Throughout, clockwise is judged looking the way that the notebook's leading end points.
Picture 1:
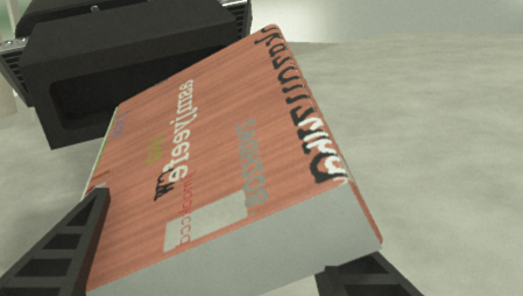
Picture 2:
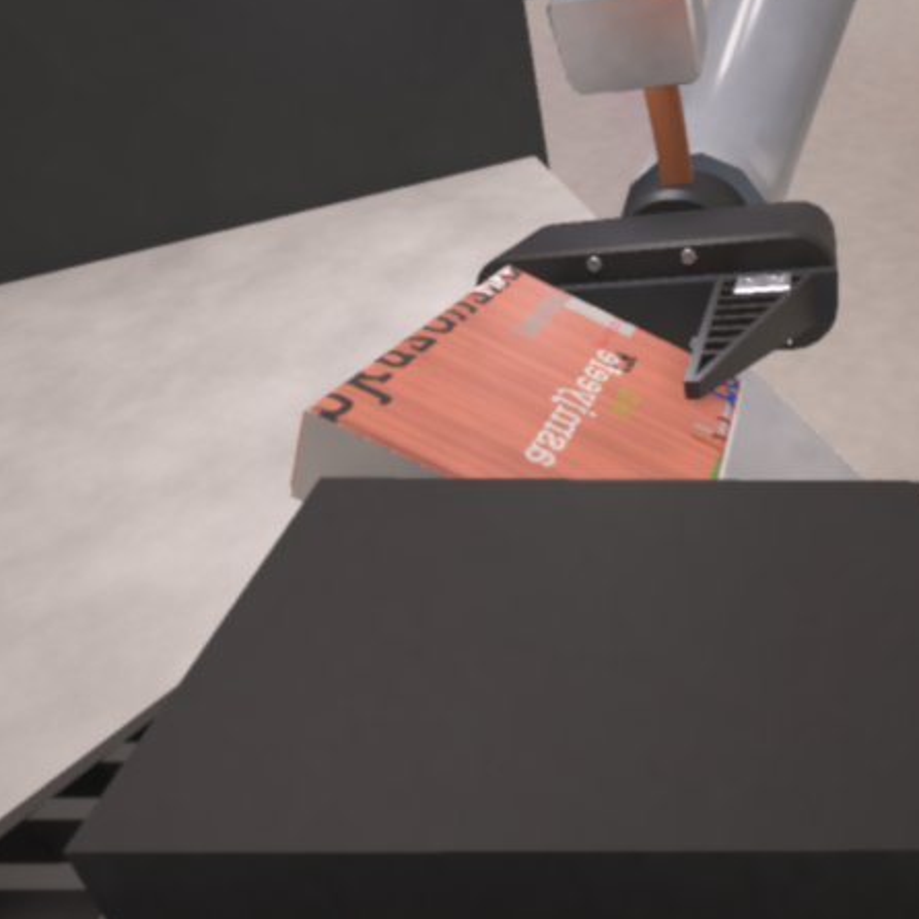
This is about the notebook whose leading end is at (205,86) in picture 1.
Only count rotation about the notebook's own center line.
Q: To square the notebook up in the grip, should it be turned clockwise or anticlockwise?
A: Clockwise
